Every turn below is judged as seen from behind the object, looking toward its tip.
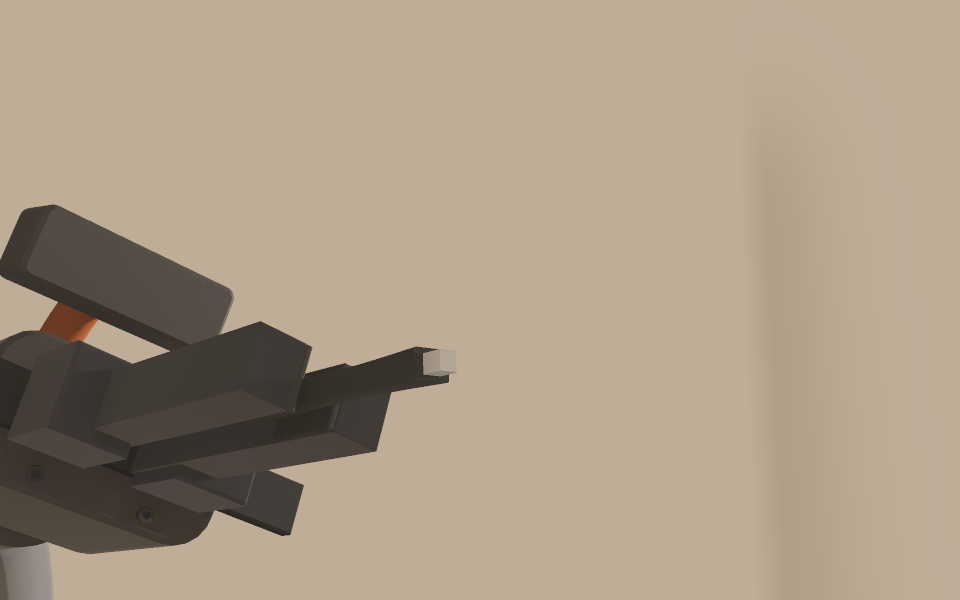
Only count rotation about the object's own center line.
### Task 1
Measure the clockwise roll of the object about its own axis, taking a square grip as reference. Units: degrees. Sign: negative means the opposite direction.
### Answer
18
